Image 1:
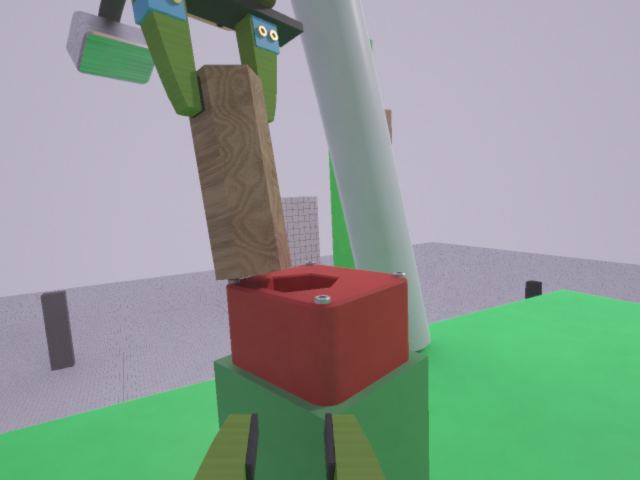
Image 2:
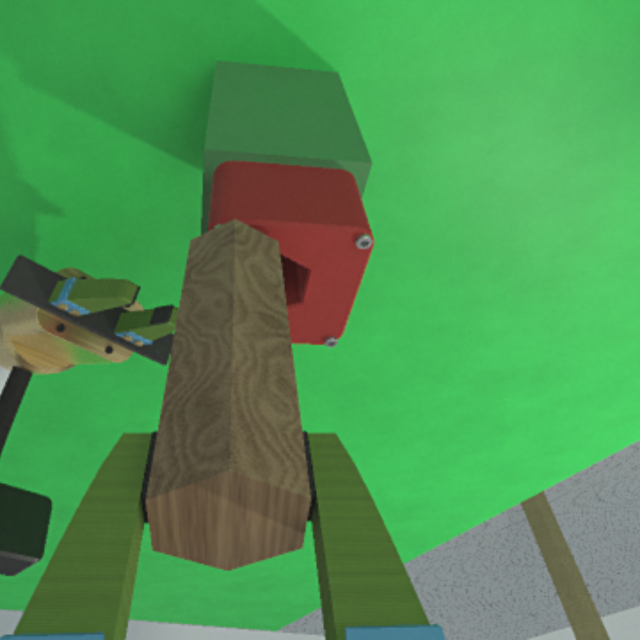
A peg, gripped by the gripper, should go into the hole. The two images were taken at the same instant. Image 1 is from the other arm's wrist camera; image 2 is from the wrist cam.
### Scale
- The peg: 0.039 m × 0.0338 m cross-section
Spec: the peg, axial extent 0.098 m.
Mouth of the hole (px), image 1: (298, 281)
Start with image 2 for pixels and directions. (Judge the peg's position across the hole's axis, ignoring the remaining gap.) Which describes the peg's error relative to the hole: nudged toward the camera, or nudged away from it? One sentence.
It's nudged toward the camera.
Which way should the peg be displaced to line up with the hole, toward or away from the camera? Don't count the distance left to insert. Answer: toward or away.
away
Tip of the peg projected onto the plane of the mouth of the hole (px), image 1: (256, 282)
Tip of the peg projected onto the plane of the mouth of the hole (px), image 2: (234, 253)
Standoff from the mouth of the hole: 5 mm
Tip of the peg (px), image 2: (234, 261)
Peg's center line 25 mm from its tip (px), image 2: (233, 303)
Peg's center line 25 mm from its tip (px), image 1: (247, 224)
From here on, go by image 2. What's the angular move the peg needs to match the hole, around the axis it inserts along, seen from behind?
3 degrees clockwise
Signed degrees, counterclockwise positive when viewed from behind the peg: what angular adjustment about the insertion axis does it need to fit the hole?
-3
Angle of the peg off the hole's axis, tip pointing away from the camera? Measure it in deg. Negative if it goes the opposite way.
+9
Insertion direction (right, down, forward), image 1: [0.05, 0.99, 0.13]
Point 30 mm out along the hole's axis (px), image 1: (295, 222)
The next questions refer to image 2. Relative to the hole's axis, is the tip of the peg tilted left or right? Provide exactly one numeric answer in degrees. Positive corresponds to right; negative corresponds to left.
-1
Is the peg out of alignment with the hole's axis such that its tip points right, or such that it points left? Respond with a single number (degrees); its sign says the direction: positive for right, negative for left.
-1
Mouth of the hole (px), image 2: (263, 285)
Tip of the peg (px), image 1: (255, 273)
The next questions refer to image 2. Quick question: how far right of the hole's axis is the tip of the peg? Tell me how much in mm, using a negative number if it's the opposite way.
-12
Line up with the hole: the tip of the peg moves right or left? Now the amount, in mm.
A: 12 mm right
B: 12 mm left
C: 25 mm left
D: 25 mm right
A
